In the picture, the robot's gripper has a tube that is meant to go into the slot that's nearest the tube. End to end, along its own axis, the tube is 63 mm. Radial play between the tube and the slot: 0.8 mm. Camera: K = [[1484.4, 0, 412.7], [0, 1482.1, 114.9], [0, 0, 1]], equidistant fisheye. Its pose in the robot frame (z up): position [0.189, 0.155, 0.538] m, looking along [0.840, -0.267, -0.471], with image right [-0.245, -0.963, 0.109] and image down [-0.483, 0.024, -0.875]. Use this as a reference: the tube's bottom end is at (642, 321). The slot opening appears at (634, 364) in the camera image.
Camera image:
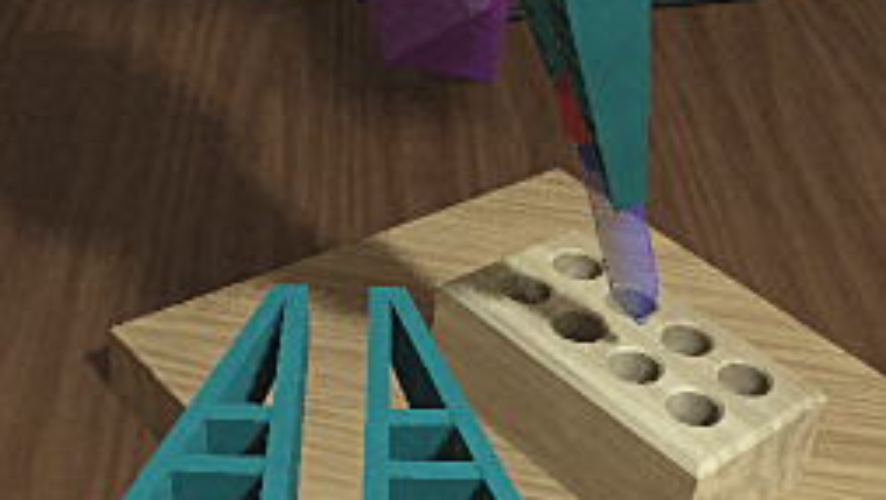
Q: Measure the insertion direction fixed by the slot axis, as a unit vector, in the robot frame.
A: [0.00, 0.00, -1.00]

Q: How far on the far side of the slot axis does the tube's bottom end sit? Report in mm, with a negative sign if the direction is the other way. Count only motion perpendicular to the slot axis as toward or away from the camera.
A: 1.1

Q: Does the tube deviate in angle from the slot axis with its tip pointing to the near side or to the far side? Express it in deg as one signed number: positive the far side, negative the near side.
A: 9

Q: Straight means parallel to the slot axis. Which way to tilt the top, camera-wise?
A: Away from the camera.

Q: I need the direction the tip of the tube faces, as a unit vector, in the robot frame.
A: [-0.03, -0.36, -0.93]

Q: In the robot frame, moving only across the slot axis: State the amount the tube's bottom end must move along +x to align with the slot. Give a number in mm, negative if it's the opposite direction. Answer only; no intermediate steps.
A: -1.3

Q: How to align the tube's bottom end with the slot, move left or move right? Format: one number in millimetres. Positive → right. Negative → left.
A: 0.6

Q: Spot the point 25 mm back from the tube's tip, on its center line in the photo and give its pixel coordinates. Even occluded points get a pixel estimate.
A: (622, 232)

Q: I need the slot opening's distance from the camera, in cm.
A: 32.9 cm

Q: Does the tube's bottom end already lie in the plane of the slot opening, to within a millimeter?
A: No

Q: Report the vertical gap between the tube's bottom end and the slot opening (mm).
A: 10.8 mm

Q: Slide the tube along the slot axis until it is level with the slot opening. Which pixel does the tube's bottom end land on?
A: (633, 360)

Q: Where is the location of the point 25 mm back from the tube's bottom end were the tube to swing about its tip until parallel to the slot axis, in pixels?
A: (665, 225)
